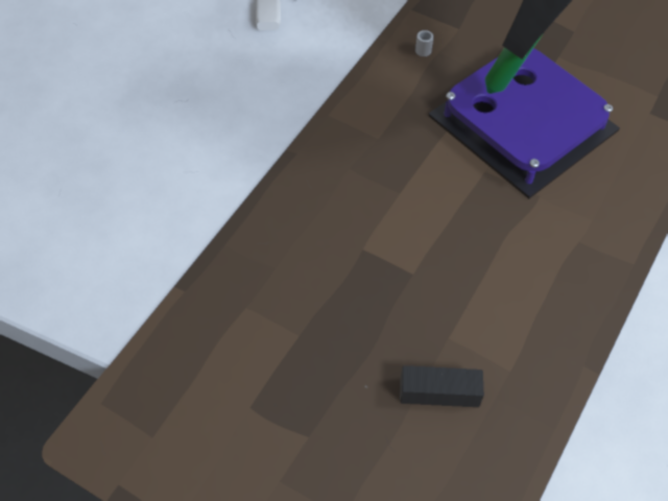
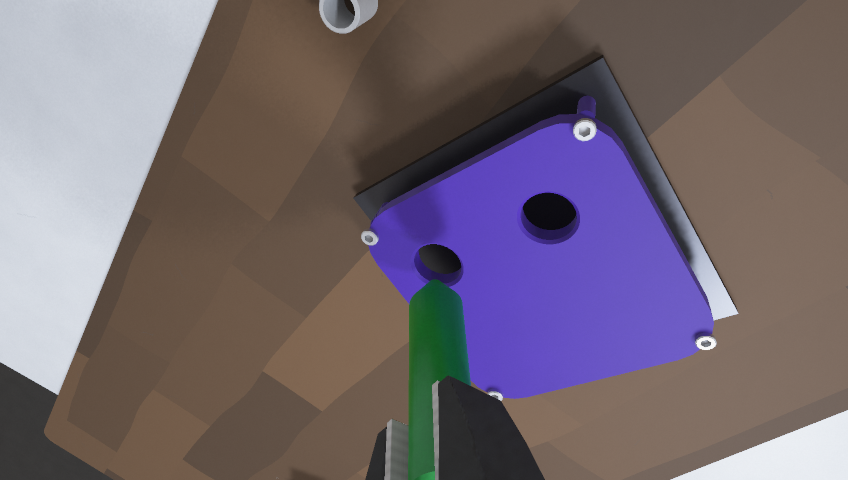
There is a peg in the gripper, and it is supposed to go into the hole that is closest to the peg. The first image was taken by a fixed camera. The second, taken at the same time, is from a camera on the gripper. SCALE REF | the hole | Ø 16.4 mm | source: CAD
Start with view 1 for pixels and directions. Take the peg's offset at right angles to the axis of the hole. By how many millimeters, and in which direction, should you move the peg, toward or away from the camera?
2 mm toward the camera

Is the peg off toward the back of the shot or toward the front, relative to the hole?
Toward the back
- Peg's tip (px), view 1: (489, 91)
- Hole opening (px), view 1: (484, 103)
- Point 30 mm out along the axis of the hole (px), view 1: (491, 73)
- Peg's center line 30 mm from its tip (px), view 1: (508, 62)
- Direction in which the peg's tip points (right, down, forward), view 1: [-0.30, 0.51, 0.81]
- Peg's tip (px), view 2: (434, 284)
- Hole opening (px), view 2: (436, 266)
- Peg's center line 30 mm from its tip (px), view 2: (438, 357)
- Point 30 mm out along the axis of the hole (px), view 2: (411, 326)
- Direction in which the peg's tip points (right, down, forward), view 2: [-0.02, -0.61, 0.79]
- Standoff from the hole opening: 11 mm
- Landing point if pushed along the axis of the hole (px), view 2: (442, 264)
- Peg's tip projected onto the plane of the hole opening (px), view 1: (486, 102)
